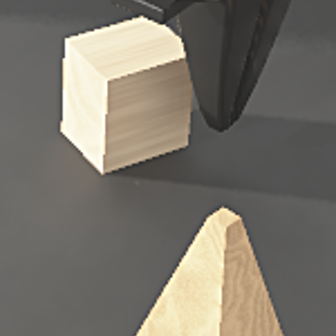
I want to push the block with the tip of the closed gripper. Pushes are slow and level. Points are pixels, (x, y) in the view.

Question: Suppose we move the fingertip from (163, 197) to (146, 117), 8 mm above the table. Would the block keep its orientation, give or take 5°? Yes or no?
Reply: No
